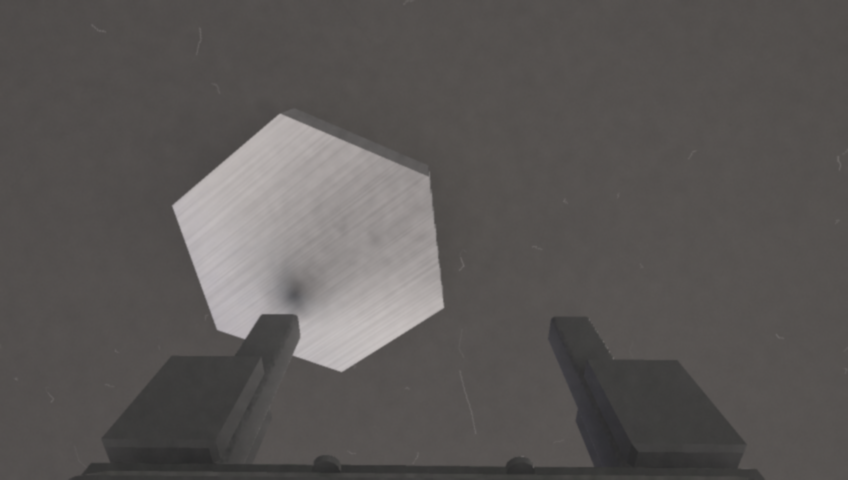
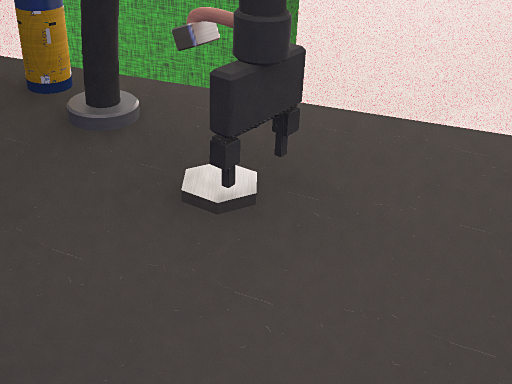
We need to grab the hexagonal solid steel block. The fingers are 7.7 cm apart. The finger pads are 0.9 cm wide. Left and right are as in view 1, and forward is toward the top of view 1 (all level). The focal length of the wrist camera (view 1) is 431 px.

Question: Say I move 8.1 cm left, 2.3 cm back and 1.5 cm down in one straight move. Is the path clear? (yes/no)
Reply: no

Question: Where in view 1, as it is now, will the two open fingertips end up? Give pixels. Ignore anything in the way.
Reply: [94, 356] and [307, 357]
